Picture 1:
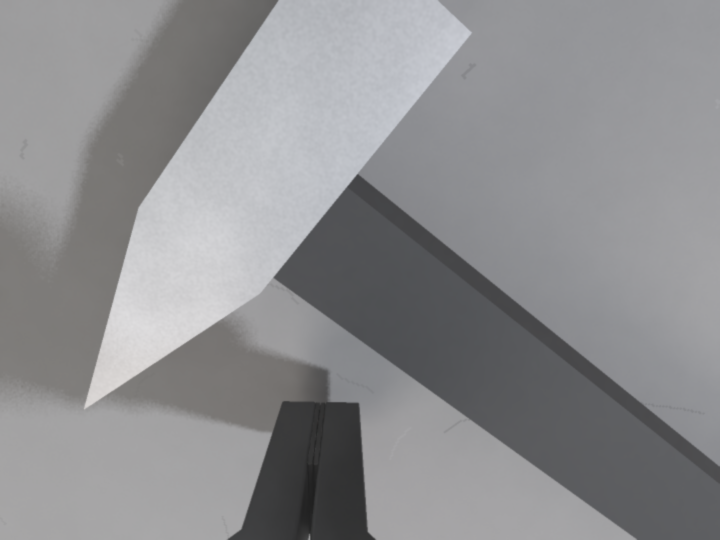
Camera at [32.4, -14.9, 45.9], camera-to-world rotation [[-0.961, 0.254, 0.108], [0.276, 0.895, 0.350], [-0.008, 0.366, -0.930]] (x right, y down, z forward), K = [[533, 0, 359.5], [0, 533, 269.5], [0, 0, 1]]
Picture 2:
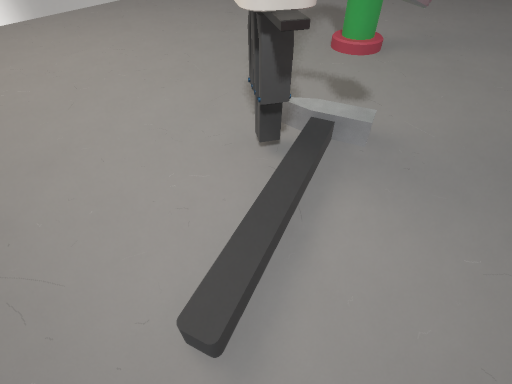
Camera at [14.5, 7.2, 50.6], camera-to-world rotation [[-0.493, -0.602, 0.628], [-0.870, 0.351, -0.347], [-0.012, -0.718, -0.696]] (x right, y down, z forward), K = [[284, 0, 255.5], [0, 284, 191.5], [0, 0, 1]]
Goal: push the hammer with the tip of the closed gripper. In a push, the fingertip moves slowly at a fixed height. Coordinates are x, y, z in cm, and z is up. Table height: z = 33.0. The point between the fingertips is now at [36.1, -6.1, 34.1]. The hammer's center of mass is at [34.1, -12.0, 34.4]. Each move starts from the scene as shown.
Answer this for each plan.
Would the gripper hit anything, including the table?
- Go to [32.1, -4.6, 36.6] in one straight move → No.
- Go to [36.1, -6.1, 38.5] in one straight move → No.
